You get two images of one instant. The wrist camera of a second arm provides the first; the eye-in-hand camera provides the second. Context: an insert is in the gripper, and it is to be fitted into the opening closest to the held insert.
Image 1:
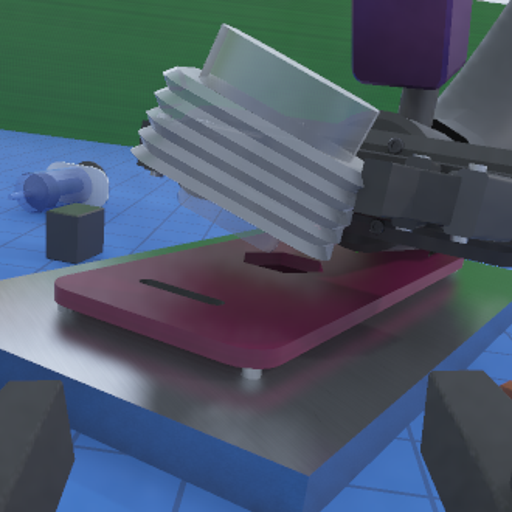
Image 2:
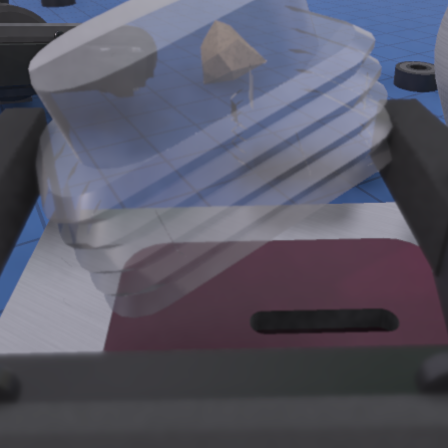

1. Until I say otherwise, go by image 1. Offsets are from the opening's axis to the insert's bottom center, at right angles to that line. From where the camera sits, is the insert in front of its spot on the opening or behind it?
in front
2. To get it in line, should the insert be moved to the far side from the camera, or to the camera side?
To the far side from the camera, 12.5 mm.
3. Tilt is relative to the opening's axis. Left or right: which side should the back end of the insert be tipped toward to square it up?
Left
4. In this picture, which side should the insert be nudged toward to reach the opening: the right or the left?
It should be nudged toward the left.
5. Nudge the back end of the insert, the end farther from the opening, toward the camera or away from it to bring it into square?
Away from it
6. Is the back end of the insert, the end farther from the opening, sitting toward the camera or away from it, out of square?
Toward the camera
